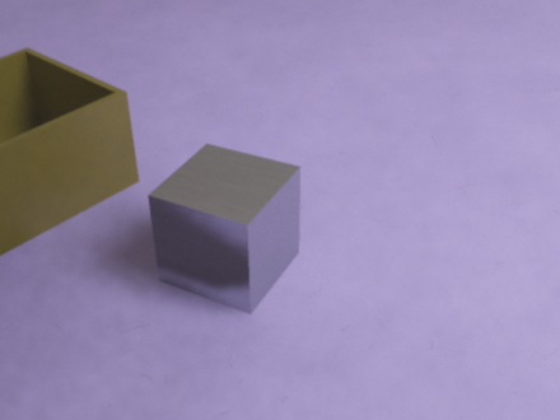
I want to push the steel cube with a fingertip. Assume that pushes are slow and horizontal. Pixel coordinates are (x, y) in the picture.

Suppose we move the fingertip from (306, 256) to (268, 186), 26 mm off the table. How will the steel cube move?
It slides, and turns counterclockwise by about 40° (seen from above).
